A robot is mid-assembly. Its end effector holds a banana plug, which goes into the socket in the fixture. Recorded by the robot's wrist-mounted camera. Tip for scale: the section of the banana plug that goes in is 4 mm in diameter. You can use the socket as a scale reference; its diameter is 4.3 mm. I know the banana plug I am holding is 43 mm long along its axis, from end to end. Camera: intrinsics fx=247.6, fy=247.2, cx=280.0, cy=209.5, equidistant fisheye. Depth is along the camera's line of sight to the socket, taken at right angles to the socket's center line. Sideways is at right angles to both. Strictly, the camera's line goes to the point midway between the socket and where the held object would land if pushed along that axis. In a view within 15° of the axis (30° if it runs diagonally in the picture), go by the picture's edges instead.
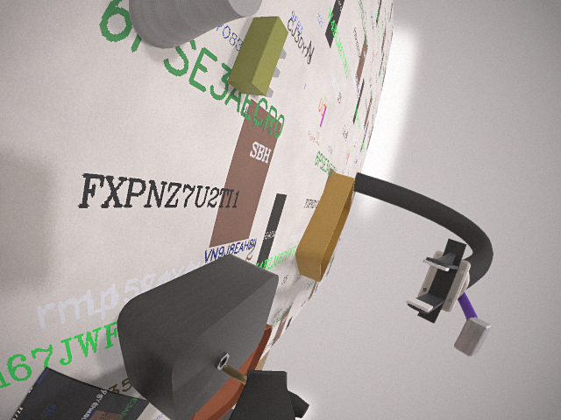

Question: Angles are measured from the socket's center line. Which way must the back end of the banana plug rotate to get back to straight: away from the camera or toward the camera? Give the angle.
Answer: Away from the camera, 10°
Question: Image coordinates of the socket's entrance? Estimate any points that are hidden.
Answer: (223, 361)
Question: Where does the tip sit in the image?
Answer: (224, 367)
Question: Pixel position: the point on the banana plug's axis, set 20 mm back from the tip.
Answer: (258, 388)
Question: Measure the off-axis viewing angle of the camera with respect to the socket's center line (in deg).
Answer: 73
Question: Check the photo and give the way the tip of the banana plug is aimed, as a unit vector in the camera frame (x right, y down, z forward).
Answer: [-0.85, -0.21, 0.48]
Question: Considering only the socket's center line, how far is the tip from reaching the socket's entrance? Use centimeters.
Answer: 0.14 cm
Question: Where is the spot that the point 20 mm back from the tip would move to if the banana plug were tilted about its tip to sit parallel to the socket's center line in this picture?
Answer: (261, 387)
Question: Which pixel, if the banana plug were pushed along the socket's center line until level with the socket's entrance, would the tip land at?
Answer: (221, 365)
